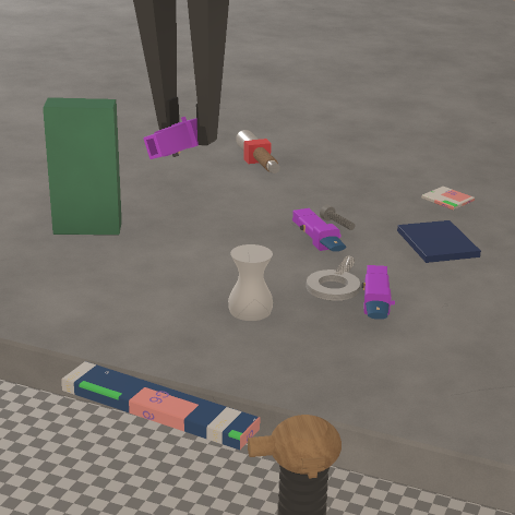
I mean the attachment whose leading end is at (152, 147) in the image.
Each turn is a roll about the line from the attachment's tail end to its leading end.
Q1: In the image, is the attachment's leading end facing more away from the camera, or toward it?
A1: toward
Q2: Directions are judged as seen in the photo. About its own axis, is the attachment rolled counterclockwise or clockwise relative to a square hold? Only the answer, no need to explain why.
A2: counterclockwise
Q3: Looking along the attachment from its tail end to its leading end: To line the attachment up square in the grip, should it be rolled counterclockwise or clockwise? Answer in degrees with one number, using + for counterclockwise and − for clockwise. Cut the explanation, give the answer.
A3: +18
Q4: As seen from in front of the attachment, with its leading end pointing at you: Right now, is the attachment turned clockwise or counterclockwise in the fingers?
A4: counterclockwise
